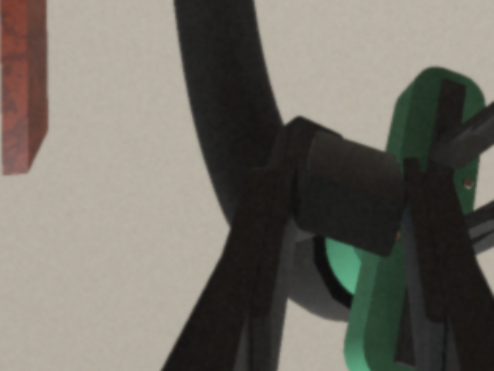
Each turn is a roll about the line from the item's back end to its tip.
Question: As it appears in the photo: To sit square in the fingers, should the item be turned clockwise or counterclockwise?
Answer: Counterclockwise

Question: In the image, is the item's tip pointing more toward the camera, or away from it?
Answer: Away
